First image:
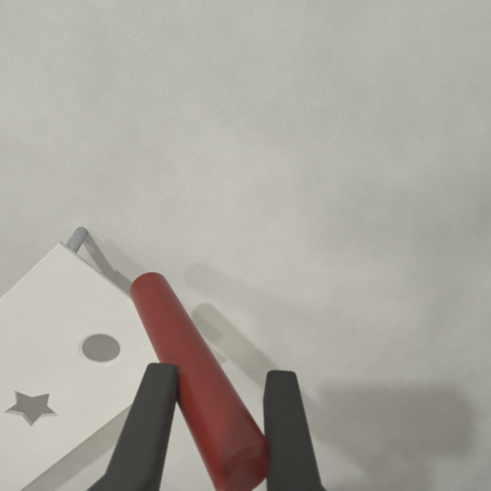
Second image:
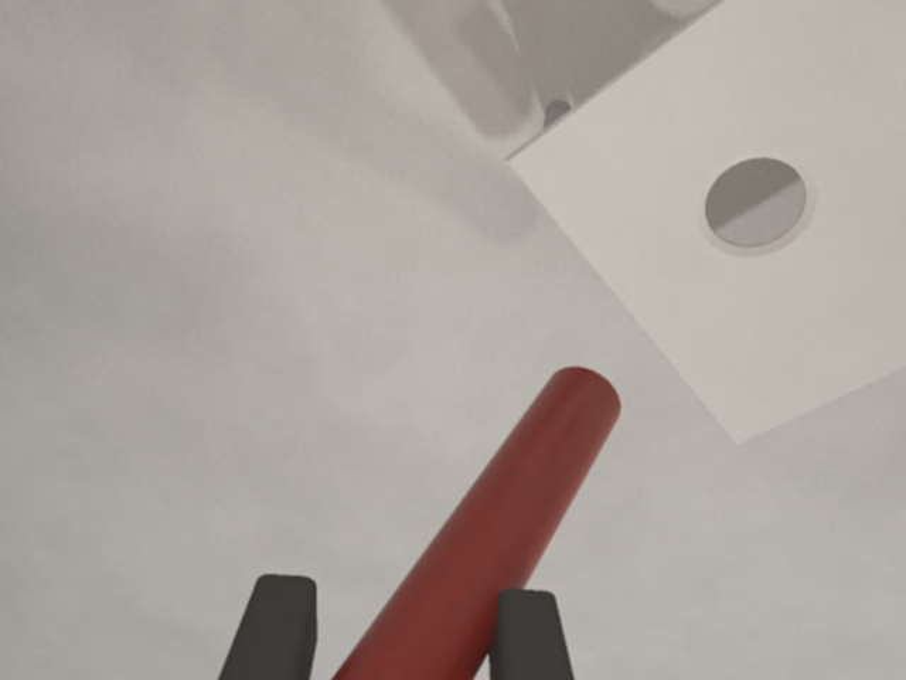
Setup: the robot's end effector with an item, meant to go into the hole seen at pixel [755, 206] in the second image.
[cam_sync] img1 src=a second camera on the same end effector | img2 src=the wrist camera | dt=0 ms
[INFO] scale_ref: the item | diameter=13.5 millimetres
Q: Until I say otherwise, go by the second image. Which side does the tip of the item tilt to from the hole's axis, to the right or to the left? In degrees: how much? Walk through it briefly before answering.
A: Tip at (585, 395)
50 mm back along its center line: (449, 609)
If it were straight, that would be at (588, 651)
The difference has a component of 129.4 px to the left
At about 8.03 px/mm, that's 129.4 / 8.03 = 16.1 mm
Its rear end leans asin(16.1 / 50) = 19° that way, so its tip points to the right
=> Right, 19°

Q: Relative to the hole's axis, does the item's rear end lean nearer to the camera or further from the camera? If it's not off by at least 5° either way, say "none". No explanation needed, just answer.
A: Nearer

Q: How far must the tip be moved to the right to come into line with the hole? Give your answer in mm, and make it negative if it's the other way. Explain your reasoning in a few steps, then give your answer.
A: Tip at (585, 395), hole at (755, 206)
Gap along the axis ≈ 8.0 mm
Pushed straight in, it lands at (585, 368)
Its miss has a component of 195.6 px to the left
Scale that way ≈ 6.22 px/mm
Offset = 195.6 / 6.22 = 31.4 mm
=> 31.4

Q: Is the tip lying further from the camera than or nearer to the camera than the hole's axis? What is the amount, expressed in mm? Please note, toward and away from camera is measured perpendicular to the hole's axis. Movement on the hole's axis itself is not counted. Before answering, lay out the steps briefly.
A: The second image: tip at (585, 395), hole at (755, 206)
The first image: tip at (148, 287), hole at (100, 350)
Let g be the gap along the axis, d the offset away from the second image's camera, and s the offset to the right in the second image
s ≈ -31.5 mm
In the second image it looks 17.2 mm out along the axis: 0.45 g + 0.86 d + 0.24 s = 17.2
In the first image it looks -23.9 mm out along the axis: 0.66 g - 0.58 d + 0.47 s = -23.9
Solving: g = 7.9 mm, d = 24.7 mm
=> Further, 24.7 mm
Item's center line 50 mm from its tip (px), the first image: (199, 384)
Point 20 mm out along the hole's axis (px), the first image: (89, 388)
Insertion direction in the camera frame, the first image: [-0.13, -0.43, 0.89]
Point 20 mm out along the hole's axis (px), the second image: (784, 267)
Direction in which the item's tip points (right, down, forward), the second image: [0.46, -0.47, 0.75]
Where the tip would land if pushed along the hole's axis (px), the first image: (150, 275)

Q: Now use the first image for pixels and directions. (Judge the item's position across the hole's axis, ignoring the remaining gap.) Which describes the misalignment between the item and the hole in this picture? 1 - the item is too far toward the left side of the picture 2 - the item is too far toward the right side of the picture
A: 2

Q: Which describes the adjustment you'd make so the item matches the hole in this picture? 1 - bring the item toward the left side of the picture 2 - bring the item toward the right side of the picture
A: 1

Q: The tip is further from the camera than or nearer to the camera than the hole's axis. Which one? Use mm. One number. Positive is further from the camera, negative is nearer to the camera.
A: -38.6

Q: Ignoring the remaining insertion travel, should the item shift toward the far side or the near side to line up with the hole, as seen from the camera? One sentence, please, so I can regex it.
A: It should shift toward the far side.
